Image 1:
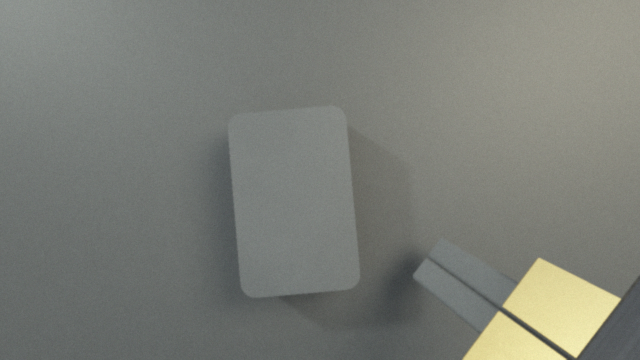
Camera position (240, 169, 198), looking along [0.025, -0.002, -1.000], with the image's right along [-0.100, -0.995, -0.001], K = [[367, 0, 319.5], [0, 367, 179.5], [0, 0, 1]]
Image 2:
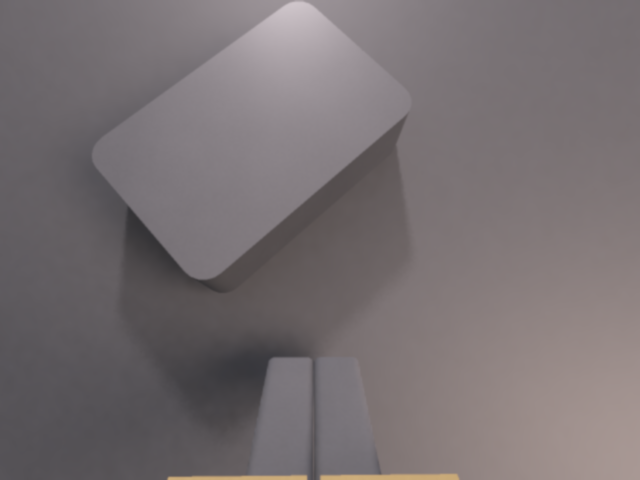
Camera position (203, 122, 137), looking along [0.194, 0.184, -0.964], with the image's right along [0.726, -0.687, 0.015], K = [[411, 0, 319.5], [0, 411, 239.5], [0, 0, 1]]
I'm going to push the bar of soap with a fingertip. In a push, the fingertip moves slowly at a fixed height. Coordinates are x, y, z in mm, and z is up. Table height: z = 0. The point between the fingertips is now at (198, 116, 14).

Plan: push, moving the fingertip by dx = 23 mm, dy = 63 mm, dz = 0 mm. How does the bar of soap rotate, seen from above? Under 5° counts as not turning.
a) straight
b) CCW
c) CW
c

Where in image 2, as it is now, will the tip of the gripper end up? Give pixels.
(230, 177)
